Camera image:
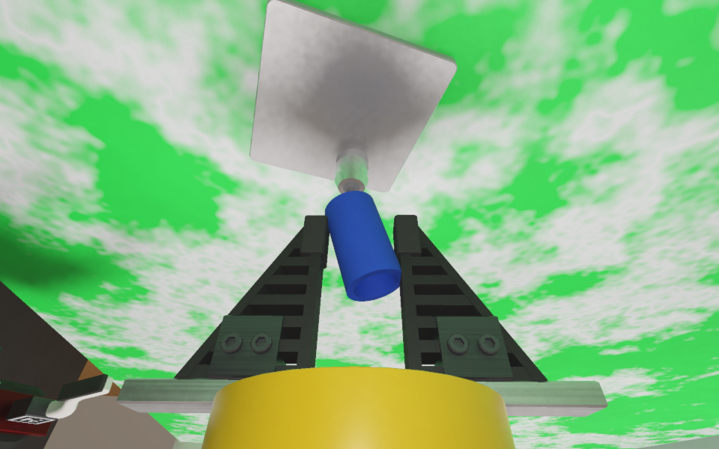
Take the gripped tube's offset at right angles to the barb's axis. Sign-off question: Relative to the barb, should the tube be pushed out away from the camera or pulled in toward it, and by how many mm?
Out away from the camera, 3.7 mm
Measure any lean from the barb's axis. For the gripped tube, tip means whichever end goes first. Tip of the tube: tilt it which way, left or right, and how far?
16° to the right
